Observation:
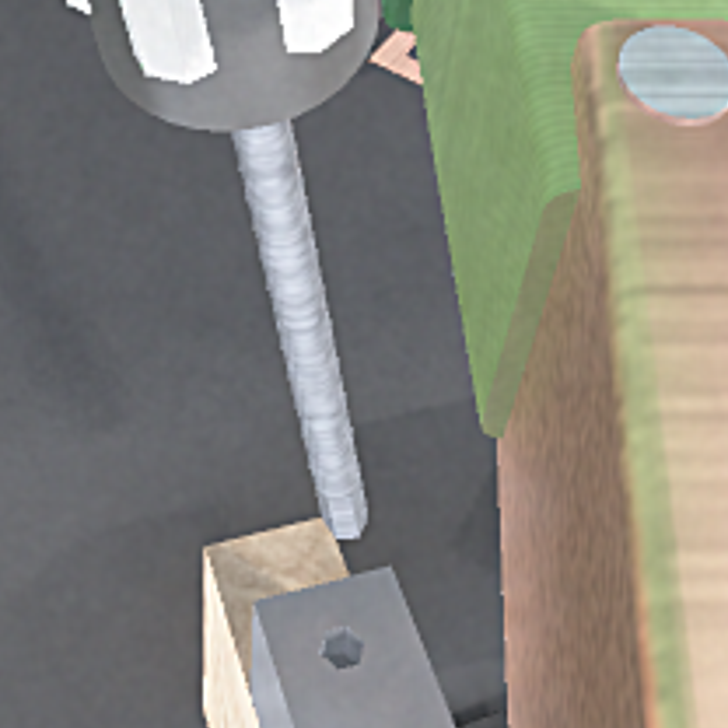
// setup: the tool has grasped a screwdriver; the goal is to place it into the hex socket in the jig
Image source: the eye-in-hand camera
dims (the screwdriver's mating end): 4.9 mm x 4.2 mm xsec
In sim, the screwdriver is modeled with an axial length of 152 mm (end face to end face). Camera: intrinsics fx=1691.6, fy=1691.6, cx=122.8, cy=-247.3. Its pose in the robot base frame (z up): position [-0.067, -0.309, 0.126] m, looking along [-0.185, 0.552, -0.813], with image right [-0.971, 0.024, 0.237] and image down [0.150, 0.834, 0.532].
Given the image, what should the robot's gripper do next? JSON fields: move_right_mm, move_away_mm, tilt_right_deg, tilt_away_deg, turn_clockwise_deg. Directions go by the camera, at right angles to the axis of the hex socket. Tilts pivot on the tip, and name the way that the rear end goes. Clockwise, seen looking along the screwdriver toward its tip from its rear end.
{"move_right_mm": 0.8, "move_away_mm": -0.5, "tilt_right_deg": 8, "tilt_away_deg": 9, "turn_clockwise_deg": -14}

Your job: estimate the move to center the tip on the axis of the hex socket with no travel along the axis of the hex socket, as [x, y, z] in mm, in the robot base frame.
[-0.5, 0.0, 0.8]

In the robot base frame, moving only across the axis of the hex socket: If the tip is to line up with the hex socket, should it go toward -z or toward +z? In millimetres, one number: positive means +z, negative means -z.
1

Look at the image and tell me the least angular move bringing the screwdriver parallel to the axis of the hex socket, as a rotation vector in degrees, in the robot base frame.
[5, 0, -11]

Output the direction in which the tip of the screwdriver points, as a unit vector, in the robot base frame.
[-0.18, 0.98, -0.09]
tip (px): (345, 520)
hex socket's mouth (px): (342, 647)
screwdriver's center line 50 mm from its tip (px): (291, 267)
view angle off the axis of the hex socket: 29°
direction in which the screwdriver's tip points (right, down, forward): [0.18, 0.74, 0.65]
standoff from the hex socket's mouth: 24 mm
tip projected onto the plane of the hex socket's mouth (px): (335, 641)
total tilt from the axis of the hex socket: 12°
